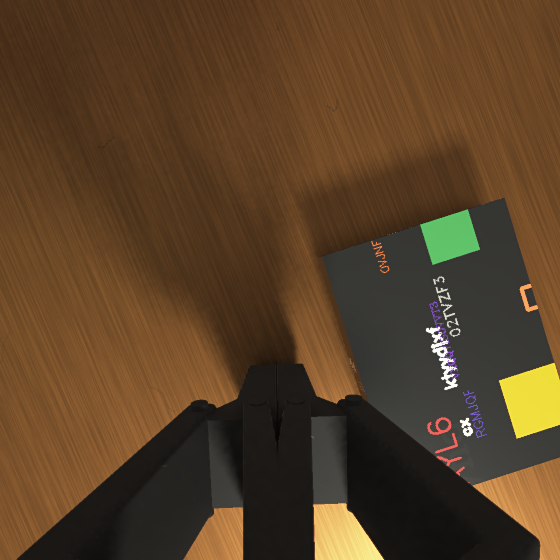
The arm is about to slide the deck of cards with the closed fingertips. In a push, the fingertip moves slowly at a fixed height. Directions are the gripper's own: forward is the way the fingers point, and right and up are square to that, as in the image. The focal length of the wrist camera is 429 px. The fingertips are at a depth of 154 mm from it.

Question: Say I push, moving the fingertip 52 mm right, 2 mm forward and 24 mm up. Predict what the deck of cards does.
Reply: It slides, and turns clockwise by about 15° (seen from above).

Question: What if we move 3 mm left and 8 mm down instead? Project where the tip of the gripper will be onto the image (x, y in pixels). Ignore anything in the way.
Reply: (268, 418)

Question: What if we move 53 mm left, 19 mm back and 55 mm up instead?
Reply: (93, 251)

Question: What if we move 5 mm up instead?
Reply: (276, 384)

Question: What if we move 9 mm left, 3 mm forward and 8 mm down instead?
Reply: (252, 415)
